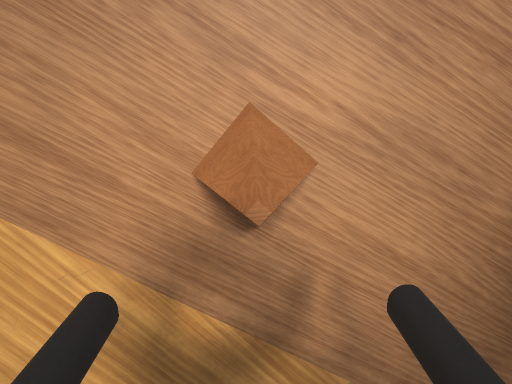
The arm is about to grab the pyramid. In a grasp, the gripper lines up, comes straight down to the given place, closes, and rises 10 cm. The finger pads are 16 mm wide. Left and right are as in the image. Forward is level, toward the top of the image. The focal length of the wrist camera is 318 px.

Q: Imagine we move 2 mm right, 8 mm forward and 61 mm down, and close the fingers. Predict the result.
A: It slips out as the fingers close.

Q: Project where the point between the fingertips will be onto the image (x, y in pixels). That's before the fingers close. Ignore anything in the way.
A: (255, 223)

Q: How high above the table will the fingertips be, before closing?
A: 44 mm

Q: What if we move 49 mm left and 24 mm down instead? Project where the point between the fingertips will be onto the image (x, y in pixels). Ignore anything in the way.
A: (139, 272)

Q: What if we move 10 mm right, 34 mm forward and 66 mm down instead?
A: (270, 173)

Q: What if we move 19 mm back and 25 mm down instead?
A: (252, 307)
